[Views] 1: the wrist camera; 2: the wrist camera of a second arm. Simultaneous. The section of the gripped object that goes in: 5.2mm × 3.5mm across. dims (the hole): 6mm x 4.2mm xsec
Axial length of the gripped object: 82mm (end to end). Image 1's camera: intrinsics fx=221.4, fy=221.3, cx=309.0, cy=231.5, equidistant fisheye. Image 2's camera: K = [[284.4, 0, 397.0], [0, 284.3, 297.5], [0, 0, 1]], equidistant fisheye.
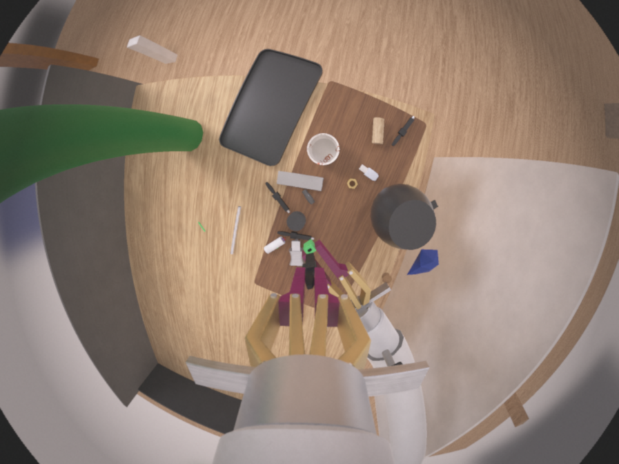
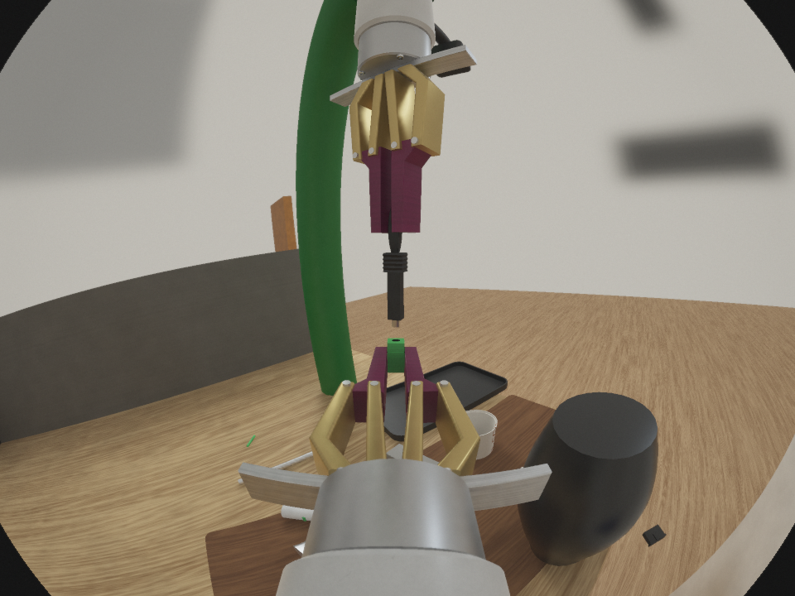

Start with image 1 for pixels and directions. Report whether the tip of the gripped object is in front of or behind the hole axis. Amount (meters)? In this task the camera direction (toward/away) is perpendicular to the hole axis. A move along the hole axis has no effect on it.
0.0015 m behind
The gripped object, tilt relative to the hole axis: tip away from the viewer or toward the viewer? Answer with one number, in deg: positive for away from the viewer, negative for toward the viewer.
0
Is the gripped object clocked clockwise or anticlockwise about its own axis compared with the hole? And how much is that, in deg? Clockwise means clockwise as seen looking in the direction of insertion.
Can't tell exactly from this view: somewhere between 62° clockwise and 12° clockwise. I'd look again from closer, or from another side.
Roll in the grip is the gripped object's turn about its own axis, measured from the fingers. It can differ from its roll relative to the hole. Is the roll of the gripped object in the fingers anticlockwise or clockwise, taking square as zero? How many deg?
Can't tell exactly from this view: probably between 14° clockwise and 36° anticlockwise. I'd look again from closer, or from another side.
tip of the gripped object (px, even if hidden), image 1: (310, 254)
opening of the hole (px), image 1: (309, 250)
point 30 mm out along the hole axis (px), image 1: (309, 259)
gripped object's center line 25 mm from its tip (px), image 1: (310, 262)
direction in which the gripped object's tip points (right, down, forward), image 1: [0.01, -0.25, 0.97]
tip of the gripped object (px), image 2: (395, 326)
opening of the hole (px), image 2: (395, 340)
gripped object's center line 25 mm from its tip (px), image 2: (395, 291)
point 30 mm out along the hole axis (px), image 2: (395, 299)
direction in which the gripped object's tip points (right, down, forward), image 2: [0.01, 0.98, 0.19]
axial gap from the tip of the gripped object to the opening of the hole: 0.0109 m
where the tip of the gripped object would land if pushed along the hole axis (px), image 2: (395, 341)
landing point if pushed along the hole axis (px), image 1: (310, 251)
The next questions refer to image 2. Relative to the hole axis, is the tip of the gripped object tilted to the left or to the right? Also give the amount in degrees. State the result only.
0°
